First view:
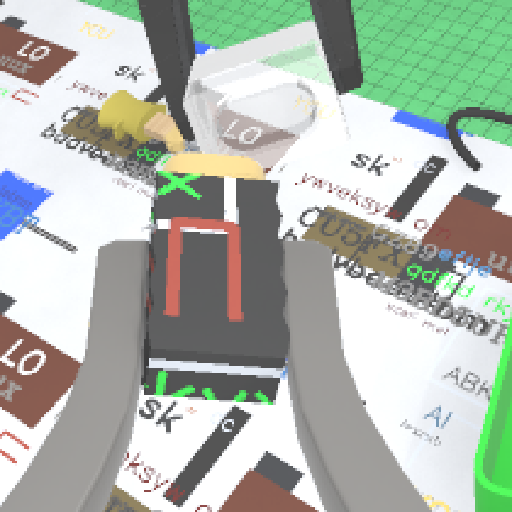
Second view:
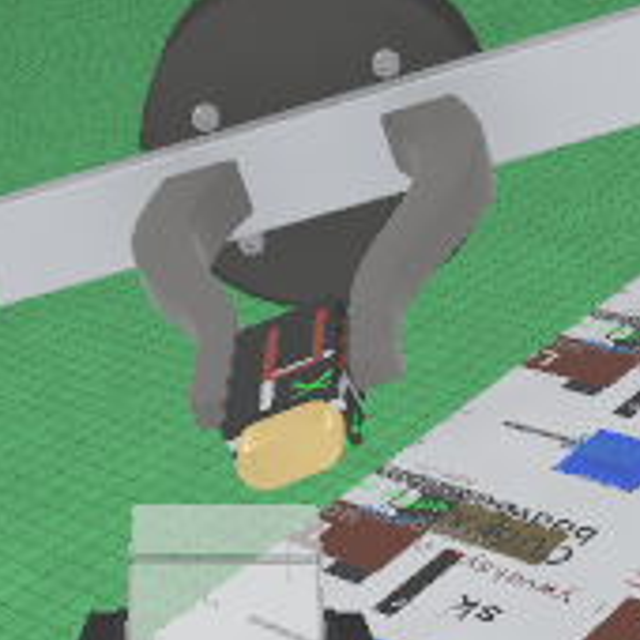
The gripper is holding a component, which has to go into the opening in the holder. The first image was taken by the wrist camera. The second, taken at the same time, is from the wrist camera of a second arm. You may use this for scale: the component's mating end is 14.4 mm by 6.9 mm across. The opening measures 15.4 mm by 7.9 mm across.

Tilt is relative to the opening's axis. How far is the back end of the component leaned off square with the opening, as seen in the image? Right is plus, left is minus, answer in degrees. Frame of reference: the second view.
4°
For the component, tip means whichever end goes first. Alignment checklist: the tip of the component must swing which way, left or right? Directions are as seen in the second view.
right
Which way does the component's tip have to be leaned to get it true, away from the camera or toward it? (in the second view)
Away
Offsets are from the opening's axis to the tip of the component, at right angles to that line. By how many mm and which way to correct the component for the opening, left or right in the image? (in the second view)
8.0 mm left
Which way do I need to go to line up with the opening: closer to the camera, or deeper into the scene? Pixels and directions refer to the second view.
Closer to the camera.
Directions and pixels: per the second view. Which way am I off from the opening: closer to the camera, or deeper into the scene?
Deeper into the scene.
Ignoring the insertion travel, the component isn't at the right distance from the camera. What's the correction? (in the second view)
Bring it closer to the camera.
